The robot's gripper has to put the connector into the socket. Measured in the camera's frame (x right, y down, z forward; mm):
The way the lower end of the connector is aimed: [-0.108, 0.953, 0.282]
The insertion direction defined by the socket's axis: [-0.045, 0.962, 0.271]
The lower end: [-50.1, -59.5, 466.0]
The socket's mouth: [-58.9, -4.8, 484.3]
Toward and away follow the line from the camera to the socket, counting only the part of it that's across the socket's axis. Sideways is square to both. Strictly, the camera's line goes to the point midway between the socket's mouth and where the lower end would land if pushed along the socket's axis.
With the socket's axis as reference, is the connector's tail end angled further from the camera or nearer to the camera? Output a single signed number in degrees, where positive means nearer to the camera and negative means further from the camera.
+1
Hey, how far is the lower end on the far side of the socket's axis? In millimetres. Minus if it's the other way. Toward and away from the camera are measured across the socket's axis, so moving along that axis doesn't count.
-3.5
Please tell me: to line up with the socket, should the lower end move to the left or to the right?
Left
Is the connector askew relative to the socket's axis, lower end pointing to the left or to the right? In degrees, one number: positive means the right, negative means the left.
-4
